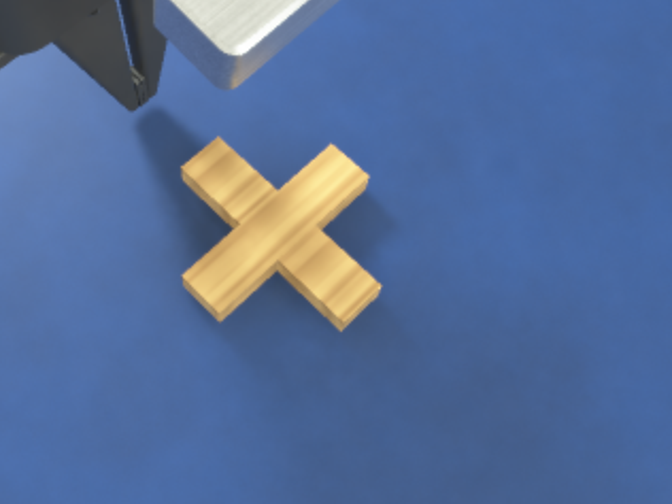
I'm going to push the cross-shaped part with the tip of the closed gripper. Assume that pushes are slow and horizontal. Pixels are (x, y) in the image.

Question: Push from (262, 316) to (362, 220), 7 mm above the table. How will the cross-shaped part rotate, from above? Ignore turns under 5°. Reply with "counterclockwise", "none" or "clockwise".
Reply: counterclockwise
